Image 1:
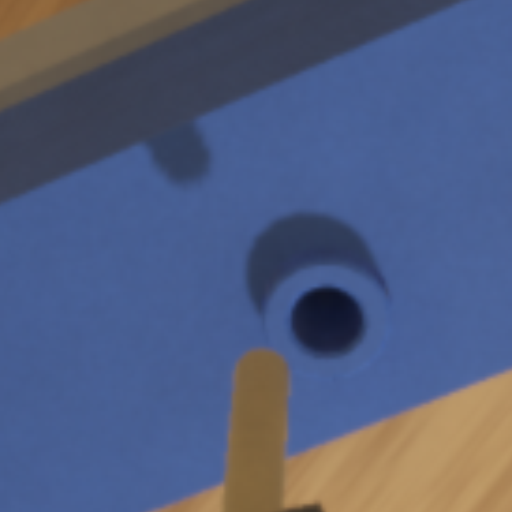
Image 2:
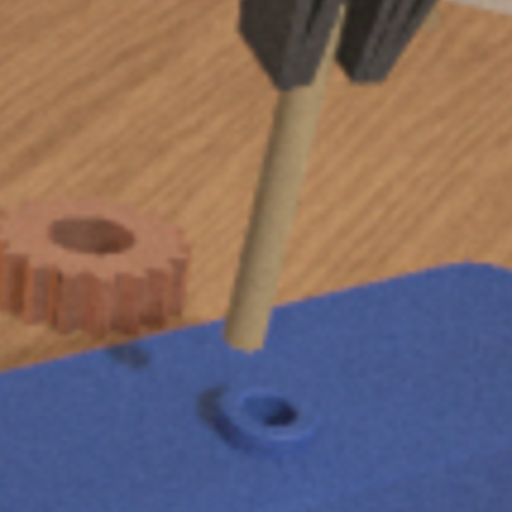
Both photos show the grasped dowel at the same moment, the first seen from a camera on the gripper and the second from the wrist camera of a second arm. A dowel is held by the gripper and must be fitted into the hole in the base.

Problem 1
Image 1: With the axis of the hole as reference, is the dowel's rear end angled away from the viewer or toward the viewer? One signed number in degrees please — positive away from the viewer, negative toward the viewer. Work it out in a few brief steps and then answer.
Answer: If it were straight, the dowel would be seen about 25° from end-on
It's seen about 24° from end-on
Its rear end leans 25 - 24 = 1° toward the viewer, so its tip points away from the viewer
Answer: -1
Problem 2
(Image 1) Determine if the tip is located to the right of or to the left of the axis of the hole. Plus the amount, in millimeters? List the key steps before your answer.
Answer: Tip at (262, 373), hole at (326, 321)
Gap along the axis ≈ 9.7 mm
Pushed straight in, it lands at (264, 328)
Its miss has a component of 61.5 px to the left
Scale that way ≈ 10.98 px/mm
Offset = 61.5 / 10.98 = 5.6 mm
Answer: 5.6 mm left
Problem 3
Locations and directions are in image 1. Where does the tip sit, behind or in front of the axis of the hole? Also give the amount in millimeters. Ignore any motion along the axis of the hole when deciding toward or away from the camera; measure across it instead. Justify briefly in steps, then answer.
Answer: Image 1: tip at (262, 373), hole at (326, 321)
Image 2: tip at (242, 338), hole at (269, 407)
Let g be the gap along the axis, d the offset away from image 1's camera, and s the offset to the right in image 1
s ≈ -5.6 mm
In image 1 it looks 4.5 mm out along the axis: 0.4 g + 0.92 d + 0.03 s = 4.5
In image 2 it looks 6.7 mm out along the axis: 0.84 g - 0.5 d + 0.19 s = 6.7
Solving: g = 9.7 mm, d = 0.8 mm
Answer: 0.8 mm behind
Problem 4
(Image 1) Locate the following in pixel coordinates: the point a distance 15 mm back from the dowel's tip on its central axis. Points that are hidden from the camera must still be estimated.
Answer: (257, 449)
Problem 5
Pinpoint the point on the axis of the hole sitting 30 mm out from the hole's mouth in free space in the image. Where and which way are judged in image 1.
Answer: (326, 472)
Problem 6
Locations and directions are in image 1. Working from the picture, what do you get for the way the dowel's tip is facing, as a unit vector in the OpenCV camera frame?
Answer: [0.04, -0.48, 0.87]
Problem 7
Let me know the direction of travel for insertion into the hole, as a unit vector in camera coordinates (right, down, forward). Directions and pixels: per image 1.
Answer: [0.04, -0.49, 0.87]
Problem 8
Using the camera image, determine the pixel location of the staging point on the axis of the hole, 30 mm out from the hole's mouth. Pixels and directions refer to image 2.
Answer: (326, 185)
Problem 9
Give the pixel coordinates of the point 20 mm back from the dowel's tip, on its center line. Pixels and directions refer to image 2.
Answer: (279, 186)
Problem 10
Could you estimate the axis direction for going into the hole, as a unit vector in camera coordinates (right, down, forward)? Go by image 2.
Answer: [-0.21, 0.83, 0.51]
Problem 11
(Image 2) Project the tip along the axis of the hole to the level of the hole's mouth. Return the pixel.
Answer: (224, 409)
